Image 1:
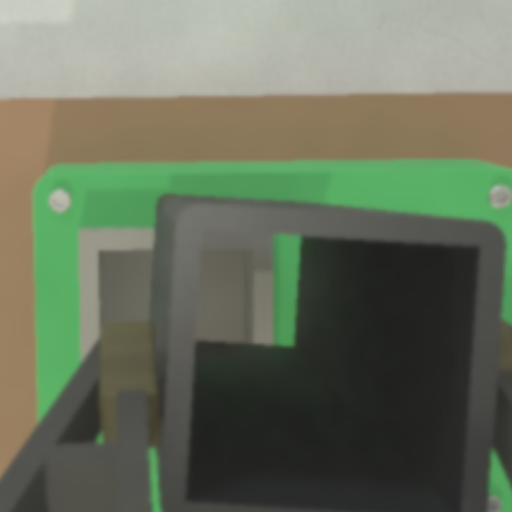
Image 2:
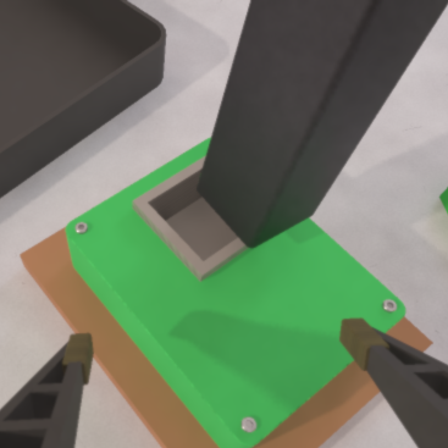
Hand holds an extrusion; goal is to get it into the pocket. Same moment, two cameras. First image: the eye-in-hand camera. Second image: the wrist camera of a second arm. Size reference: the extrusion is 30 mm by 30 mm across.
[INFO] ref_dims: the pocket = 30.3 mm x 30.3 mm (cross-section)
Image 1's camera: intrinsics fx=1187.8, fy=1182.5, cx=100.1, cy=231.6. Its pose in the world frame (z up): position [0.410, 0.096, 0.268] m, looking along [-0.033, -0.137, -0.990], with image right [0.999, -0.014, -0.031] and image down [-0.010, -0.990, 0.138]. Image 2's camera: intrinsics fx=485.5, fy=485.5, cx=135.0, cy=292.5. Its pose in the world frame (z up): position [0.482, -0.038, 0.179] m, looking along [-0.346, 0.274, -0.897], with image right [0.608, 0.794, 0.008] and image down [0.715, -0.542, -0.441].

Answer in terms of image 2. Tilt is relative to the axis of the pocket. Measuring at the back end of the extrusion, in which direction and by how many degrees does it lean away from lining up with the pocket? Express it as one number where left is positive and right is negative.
-3°

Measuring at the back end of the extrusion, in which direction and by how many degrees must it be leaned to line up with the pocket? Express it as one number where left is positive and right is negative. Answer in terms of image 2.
+3°

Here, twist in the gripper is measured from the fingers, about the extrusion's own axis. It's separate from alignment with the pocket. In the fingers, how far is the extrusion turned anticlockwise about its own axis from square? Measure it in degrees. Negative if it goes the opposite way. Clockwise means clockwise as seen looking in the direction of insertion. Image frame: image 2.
-7

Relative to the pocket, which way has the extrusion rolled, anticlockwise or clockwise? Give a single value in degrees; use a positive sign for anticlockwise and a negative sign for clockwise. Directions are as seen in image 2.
-4

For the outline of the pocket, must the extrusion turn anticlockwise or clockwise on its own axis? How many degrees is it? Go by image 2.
anticlockwise, 4°

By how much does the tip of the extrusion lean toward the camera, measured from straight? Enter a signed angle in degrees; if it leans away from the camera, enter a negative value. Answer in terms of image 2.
5°
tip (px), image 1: (231, 276)
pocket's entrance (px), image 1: (176, 325)
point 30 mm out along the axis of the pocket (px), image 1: (181, 362)
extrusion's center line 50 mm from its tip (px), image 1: (257, 302)
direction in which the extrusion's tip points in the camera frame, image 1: [0.03, -0.04, 1.00]
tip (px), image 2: (254, 200)
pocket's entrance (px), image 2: (207, 209)
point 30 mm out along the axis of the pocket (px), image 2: (221, 149)
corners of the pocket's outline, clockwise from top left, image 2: (147, 202), (211, 162), (268, 216), (203, 261)
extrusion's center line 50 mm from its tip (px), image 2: (314, 69)
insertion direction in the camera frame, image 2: [-0.01, 0.44, 0.90]
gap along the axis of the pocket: 7.1 mm
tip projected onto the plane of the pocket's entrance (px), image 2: (250, 212)
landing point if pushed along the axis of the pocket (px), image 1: (228, 269)

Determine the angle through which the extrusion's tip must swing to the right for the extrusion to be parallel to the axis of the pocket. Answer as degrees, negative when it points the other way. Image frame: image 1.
0
